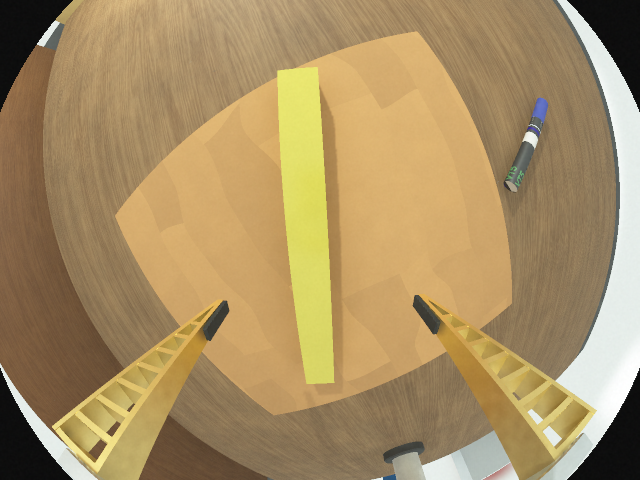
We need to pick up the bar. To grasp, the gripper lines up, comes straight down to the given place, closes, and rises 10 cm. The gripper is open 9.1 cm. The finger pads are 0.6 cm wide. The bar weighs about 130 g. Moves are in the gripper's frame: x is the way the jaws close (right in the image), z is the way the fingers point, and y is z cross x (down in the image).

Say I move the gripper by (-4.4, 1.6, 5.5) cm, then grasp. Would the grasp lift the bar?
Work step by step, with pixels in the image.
Open fingertips: (208, 284) and (322, 285)
Their height above the table: 1.4 cm
Way in: a finger hits the bar at (325, 286).
Answer: No

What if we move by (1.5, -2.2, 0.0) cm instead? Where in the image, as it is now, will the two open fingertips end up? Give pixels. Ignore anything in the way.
(249, 264) and (445, 256)

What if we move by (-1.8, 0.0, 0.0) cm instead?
(199, 303) and (379, 303)

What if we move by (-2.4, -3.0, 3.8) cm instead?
(210, 232) and (355, 227)

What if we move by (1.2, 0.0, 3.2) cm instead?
(264, 279) and (410, 274)

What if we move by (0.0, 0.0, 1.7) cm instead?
(239, 290) and (401, 285)

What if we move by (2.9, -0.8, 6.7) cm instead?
(297, 249) and (413, 245)

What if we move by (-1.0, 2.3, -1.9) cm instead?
(209, 362) and (398, 362)

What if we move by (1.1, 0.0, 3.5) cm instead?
(264, 277) and (406, 271)
